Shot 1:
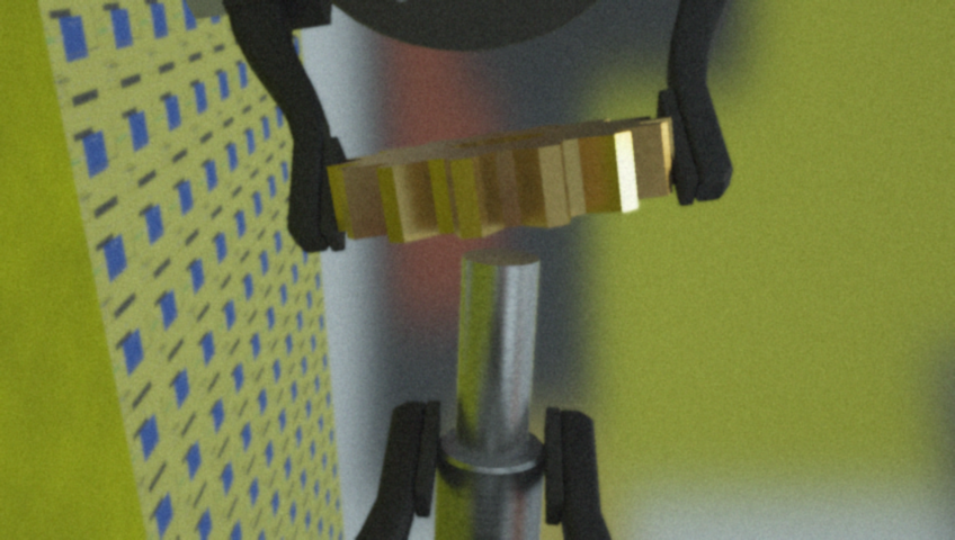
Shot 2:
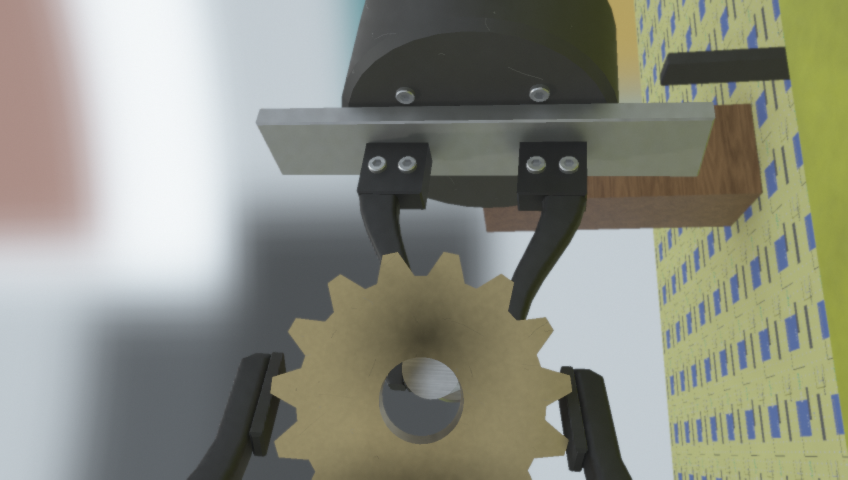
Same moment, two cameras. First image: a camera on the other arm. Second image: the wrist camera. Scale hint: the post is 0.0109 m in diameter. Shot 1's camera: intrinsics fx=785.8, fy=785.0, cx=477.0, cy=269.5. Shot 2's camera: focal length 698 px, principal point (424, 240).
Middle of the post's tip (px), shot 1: (501, 256)
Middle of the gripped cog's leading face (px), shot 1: (505, 204)
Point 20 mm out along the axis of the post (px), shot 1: (508, 111)
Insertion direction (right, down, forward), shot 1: [-0.04, 0.97, 0.24]
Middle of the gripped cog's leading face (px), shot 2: (421, 395)
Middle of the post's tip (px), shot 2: (431, 368)
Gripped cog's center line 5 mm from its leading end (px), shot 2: (421, 398)
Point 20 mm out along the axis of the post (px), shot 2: (409, 372)
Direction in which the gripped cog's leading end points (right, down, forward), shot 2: [0.00, 0.14, 0.99]
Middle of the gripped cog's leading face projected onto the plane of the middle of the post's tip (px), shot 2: (428, 393)
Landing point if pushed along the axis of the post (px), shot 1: (503, 250)

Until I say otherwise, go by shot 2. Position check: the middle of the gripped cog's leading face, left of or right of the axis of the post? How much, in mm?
Left, 0.5 mm

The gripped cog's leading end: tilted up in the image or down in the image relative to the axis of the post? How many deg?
Up, 1°

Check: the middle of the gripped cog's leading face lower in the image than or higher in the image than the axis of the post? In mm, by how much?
Lower, 4.3 mm

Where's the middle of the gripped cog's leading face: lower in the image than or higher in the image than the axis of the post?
Lower

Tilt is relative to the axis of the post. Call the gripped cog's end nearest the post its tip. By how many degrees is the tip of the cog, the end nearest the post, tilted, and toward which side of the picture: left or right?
10° to the left

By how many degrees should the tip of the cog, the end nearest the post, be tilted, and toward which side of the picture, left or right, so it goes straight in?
10° to the right

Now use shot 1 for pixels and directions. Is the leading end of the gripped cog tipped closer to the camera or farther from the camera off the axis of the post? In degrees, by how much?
Closer, 1°

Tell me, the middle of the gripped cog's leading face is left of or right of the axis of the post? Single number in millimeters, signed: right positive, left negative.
0.3
